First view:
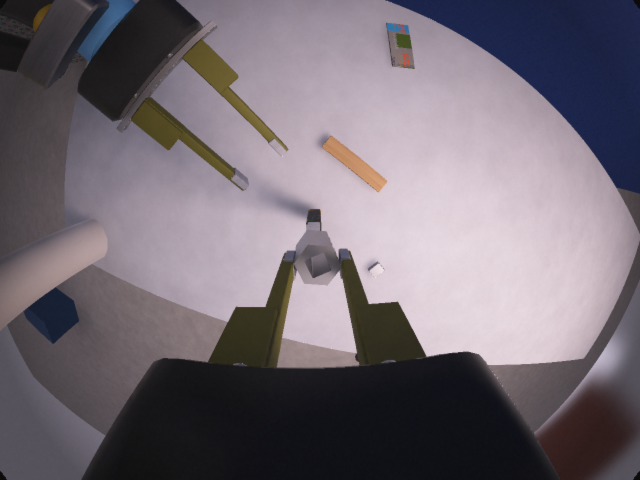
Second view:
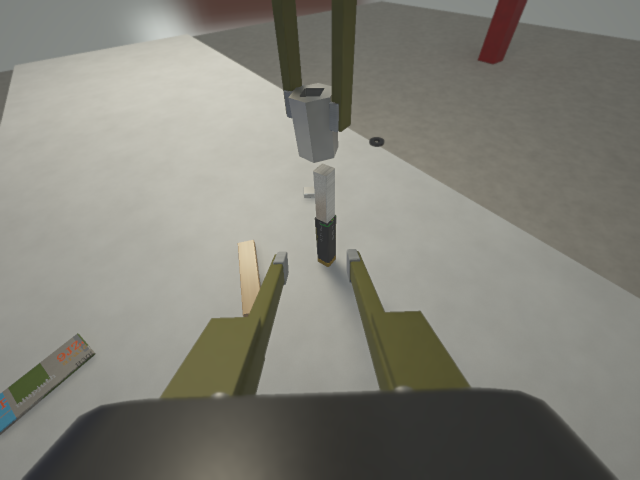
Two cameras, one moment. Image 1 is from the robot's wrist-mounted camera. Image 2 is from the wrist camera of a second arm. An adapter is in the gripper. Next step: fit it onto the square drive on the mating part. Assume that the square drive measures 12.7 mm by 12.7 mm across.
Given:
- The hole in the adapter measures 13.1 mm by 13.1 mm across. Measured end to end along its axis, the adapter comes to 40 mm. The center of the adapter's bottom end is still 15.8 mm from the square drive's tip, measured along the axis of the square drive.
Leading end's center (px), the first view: (315, 246)
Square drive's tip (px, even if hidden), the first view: (313, 243)
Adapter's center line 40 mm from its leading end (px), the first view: (318, 265)
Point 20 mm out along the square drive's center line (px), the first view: (312, 251)
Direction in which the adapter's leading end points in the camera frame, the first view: [-0.06, -0.26, 0.96]
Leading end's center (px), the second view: (318, 151)
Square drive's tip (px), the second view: (324, 169)
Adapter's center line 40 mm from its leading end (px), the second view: (312, 92)
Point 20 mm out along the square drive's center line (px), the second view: (323, 145)
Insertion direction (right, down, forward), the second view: [0.04, 0.66, 0.75]
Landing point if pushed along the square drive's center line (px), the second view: (319, 170)
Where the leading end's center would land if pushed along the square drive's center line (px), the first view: (315, 240)
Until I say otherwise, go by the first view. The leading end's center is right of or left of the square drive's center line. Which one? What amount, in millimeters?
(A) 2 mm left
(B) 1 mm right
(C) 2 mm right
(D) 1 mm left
C
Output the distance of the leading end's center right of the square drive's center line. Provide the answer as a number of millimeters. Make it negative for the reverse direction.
+2
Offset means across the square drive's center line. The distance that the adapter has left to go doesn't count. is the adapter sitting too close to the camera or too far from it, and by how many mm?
too close to the camera, 3 mm
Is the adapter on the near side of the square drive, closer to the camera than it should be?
Yes
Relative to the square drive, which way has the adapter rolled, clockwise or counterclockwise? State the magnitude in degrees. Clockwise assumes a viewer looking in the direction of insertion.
Counterclockwise, 21.9°
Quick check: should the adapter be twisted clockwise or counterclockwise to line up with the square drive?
clockwise
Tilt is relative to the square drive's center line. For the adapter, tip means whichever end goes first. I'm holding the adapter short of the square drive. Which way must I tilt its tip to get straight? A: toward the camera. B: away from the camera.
A
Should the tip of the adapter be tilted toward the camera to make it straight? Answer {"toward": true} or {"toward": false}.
{"toward": true}
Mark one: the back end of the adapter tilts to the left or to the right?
right
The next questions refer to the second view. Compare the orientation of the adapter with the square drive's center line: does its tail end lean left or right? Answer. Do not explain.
Left
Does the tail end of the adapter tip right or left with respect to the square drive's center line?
Left
